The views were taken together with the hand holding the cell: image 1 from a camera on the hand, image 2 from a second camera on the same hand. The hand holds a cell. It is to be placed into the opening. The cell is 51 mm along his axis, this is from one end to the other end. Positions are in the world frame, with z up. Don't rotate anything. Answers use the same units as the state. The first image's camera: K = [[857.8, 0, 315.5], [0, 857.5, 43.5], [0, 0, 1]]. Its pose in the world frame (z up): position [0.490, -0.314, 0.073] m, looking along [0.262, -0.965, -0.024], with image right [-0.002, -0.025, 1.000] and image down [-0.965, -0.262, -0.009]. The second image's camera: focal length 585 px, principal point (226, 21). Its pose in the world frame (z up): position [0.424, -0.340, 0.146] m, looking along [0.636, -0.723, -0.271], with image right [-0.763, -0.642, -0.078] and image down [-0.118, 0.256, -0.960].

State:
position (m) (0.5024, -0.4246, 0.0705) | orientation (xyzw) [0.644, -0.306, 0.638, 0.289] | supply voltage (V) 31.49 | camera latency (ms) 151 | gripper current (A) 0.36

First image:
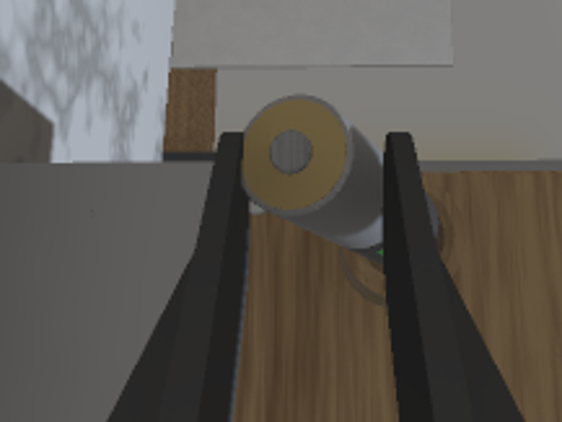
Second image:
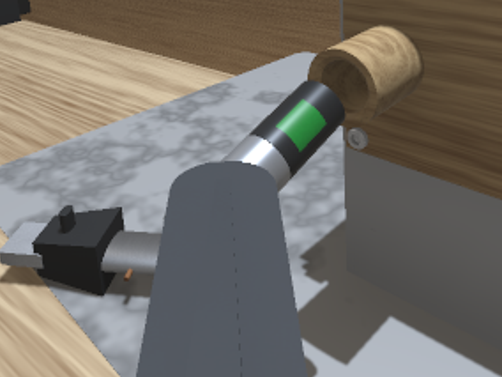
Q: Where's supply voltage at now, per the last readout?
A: 31.49 V
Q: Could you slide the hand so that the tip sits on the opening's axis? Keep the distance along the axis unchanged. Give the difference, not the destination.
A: (-0.0008, 0.0001, 0.0015)
